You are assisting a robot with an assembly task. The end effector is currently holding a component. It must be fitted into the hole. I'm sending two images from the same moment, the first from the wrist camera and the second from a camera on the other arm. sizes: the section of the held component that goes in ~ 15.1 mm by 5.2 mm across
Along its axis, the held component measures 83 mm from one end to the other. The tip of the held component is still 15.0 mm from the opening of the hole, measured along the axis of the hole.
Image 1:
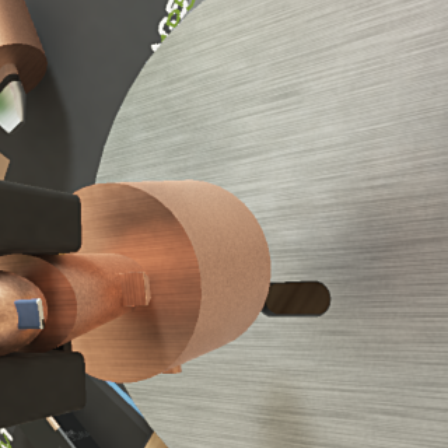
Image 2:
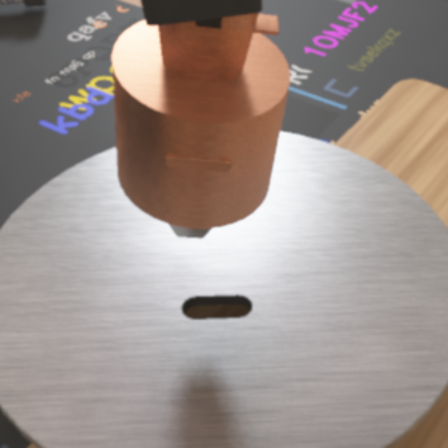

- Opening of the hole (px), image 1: (292, 299)
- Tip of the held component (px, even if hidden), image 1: (229, 257)
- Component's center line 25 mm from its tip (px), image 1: (171, 270)
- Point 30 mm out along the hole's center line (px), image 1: (214, 310)
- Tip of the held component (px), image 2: (190, 234)
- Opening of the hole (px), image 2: (217, 306)
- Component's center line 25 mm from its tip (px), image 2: (196, 152)
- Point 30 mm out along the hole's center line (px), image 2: (209, 213)
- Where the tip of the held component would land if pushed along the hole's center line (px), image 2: (195, 278)
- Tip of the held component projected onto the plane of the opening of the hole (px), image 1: (266, 255)
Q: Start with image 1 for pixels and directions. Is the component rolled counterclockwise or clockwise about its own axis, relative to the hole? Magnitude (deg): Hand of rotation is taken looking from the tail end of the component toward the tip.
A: 0°
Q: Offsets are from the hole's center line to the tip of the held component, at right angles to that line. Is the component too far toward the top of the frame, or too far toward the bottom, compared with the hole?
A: Too far toward the top
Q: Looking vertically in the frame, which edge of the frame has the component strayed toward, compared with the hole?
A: The top edge
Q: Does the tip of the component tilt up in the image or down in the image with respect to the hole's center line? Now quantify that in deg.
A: 5° up
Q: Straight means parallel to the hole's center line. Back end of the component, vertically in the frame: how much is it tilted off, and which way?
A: 5°, down
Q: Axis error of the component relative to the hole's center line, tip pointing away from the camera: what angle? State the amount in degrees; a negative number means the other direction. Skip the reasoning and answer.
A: 8
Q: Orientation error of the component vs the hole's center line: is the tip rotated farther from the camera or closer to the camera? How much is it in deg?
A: 8° farther
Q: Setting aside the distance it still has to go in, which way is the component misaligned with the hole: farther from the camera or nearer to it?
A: Farther
